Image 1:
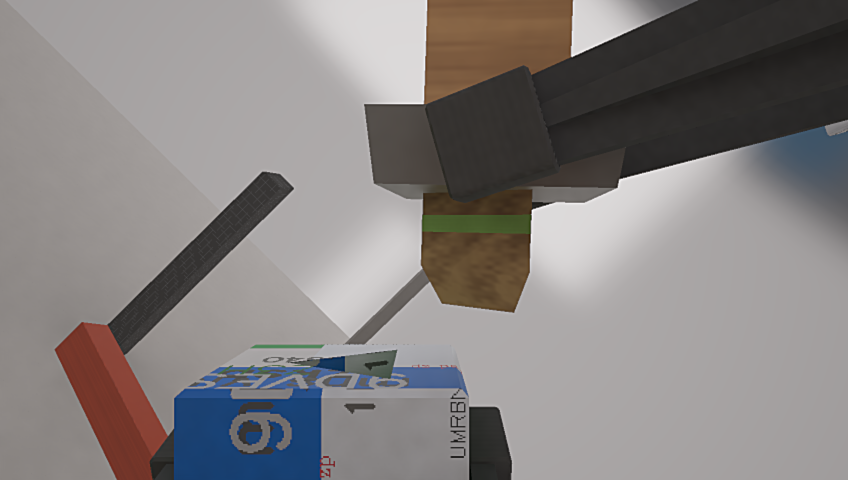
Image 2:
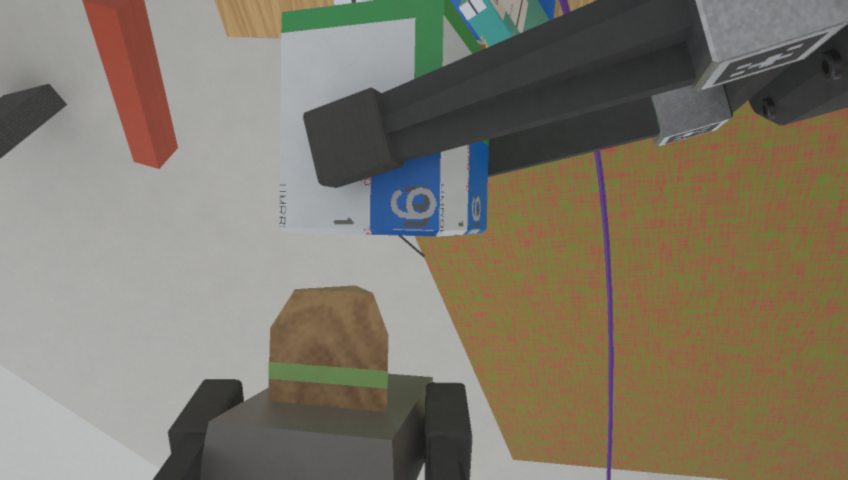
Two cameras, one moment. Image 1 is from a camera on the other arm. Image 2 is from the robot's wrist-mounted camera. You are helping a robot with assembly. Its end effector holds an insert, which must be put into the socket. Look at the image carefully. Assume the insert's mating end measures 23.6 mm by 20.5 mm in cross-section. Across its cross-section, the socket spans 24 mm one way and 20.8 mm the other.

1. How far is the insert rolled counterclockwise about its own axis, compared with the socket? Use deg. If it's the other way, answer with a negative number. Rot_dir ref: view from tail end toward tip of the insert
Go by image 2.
-8.1

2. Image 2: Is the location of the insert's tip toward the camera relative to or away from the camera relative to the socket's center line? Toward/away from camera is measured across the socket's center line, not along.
Toward

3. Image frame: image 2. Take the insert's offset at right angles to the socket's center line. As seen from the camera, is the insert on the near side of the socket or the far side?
near

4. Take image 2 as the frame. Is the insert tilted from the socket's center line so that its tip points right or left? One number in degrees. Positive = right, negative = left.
+0.7

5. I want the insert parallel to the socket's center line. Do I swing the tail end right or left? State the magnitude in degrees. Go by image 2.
0.7° right

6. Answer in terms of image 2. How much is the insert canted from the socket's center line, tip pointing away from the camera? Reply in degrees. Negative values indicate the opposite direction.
+1.8
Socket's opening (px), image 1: [358, 362]
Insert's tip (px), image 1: [488, 306]
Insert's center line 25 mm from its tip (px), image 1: [493, 177]
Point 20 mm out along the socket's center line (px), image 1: [358, 259]
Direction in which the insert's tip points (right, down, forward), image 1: [-0.03, 1.00, 0.00]
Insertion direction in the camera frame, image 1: [0.00, 1.00, 0.00]
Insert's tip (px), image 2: [341, 288]
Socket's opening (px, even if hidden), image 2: [389, 233]
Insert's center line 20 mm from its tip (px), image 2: [338, 387]
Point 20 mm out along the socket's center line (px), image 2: [388, 313]
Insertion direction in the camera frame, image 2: [0.02, -1.00, -0.03]
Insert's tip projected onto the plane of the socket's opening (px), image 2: [342, 234]
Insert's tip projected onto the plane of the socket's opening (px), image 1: [488, 362]
